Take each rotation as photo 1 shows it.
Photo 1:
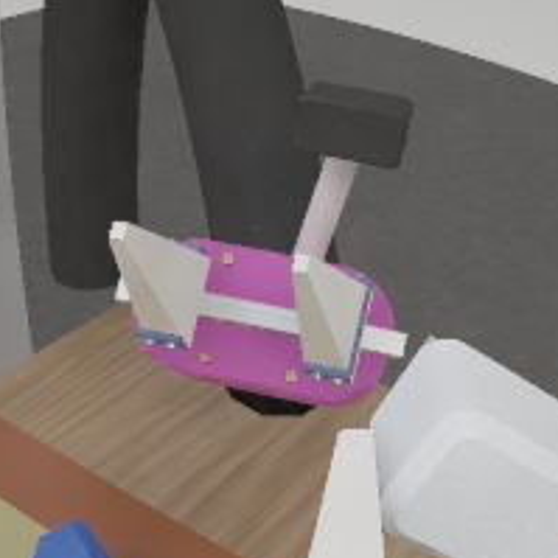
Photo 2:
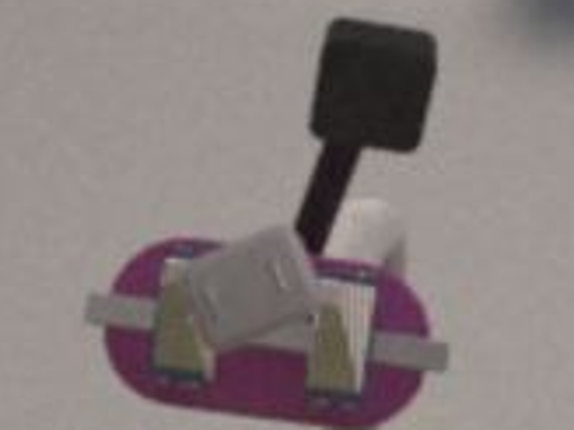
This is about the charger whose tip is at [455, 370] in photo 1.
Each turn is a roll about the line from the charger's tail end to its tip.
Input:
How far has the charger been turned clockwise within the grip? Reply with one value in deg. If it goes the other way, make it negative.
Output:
31
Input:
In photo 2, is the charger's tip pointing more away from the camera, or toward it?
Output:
Toward
